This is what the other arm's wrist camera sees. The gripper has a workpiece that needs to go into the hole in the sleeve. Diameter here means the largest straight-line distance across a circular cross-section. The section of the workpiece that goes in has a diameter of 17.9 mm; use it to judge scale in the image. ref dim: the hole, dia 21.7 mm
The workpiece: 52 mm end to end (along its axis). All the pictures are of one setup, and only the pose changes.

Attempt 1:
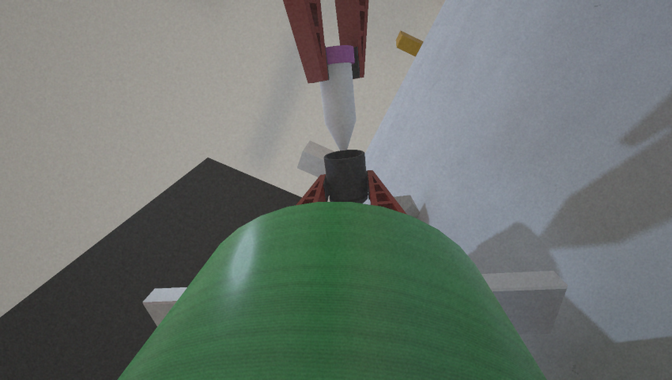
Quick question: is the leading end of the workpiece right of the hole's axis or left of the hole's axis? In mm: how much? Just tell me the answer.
0.0 mm

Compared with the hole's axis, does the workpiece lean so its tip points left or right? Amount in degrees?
0 degrees
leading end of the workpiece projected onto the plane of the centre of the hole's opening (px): (344, 154)
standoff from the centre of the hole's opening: 2.8 mm

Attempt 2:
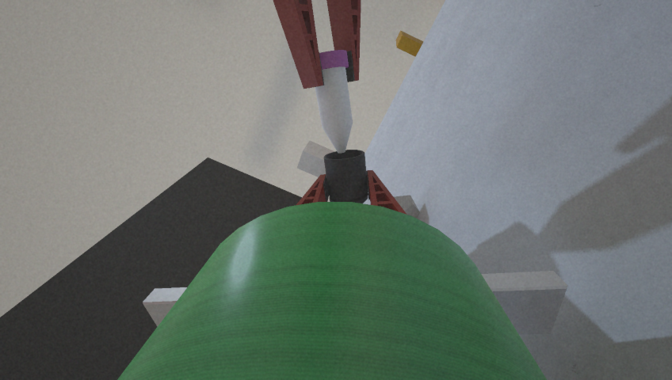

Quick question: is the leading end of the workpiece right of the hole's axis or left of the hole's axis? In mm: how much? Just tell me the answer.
left, 1.3 mm

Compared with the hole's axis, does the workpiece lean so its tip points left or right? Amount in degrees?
right, 2 degrees
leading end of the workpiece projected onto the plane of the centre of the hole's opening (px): (341, 154)
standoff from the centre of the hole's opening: 1.1 mm

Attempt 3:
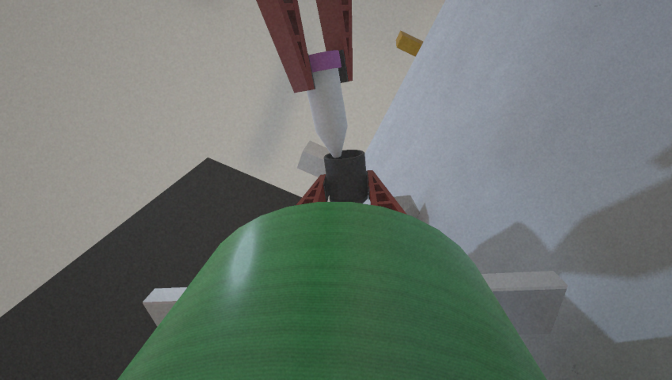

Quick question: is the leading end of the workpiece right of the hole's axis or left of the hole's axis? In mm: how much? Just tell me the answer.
left, 4.2 mm

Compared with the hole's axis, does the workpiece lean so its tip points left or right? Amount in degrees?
right, 4 degrees
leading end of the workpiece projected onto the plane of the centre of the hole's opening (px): (337, 157)
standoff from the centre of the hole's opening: 0.4 mm

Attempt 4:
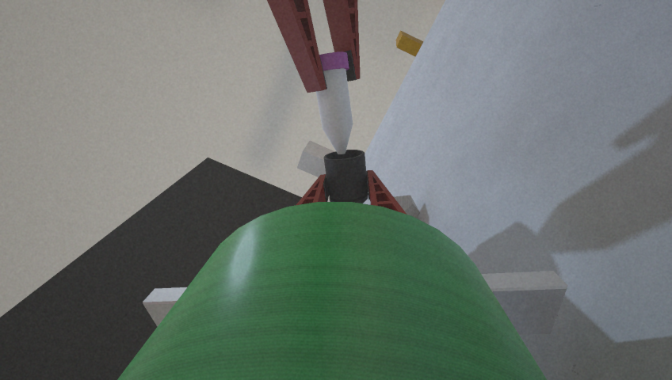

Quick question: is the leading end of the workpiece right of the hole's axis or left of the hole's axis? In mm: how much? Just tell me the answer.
left, 1.3 mm

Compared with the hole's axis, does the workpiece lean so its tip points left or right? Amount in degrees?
right, 2 degrees
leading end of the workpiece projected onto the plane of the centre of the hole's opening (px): (341, 154)
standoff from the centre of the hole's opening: 0.3 mm

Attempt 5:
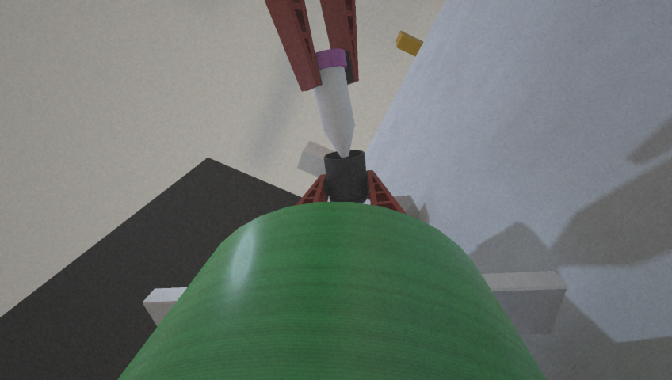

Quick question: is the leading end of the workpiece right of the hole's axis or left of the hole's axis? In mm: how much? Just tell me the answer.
right, 0.4 mm

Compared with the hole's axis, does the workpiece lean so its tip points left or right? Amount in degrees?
right, 6 degrees
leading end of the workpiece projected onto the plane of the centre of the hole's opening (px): (345, 157)
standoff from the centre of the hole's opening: 0.5 mm
